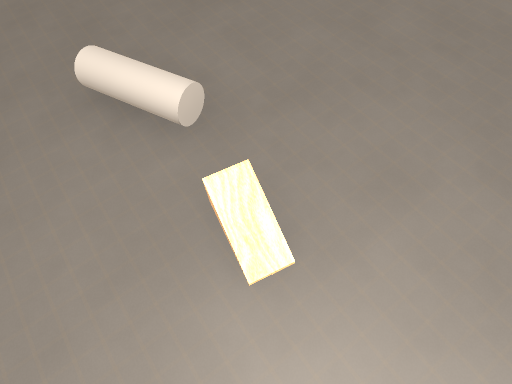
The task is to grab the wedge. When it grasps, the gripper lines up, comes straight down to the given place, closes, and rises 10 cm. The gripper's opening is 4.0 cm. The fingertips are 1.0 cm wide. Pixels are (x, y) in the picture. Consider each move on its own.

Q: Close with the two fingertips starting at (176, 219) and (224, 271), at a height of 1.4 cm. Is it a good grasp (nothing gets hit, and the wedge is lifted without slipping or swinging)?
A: No

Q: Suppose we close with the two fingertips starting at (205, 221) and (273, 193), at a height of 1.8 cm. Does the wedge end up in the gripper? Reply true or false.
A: true

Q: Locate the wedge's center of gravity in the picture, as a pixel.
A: (243, 213)

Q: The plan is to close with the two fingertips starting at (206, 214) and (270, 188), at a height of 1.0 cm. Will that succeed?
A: Yes

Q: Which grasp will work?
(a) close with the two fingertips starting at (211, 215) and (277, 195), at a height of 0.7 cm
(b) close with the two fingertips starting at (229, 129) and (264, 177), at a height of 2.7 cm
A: (a)

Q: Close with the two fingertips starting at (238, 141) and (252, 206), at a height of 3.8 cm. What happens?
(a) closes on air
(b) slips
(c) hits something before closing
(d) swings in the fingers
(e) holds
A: a
